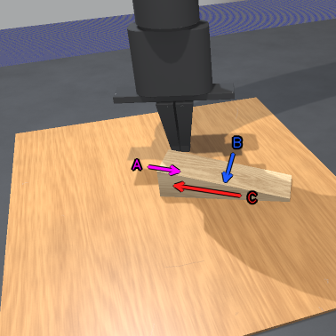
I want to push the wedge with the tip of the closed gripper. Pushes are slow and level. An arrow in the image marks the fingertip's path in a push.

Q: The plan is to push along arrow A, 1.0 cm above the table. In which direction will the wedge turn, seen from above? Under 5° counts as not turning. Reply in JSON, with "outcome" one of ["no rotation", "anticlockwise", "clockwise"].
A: {"outcome": "no rotation"}
